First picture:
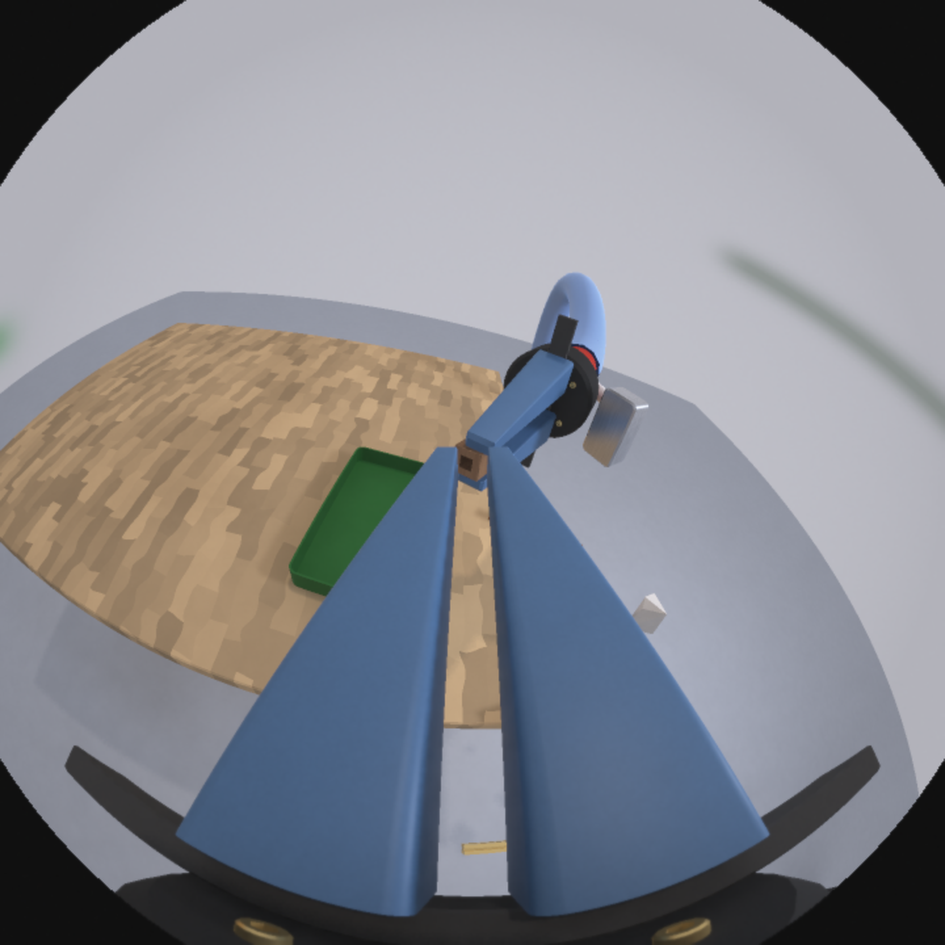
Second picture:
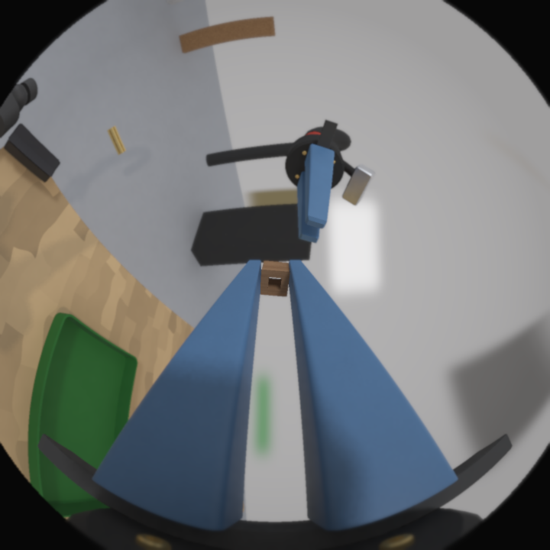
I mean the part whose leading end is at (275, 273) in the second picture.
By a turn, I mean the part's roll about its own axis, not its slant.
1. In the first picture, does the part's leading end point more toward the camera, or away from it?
toward
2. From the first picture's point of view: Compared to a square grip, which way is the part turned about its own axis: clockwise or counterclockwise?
counterclockwise
